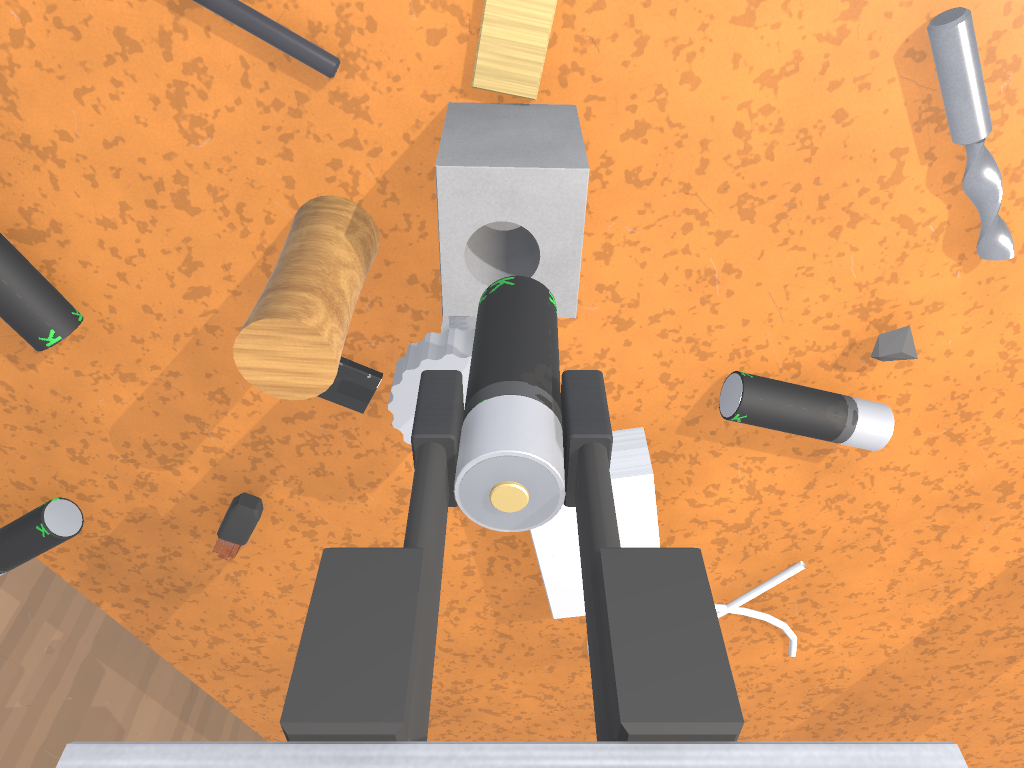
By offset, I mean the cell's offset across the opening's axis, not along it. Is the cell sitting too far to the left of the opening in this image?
No

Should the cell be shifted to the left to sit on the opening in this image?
Yes

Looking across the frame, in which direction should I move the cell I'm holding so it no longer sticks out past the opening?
To the left.

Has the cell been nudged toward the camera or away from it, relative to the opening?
Away from it

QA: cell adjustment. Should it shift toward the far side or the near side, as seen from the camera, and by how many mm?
Near side, 0.9 mm

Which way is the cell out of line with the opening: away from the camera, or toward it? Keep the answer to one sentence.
It is out of line away from the camera.

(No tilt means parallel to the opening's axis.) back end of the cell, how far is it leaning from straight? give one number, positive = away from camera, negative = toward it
-4°

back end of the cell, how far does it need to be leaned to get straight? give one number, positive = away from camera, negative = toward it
+4°

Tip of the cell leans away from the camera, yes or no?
Yes

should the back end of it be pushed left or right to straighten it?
right
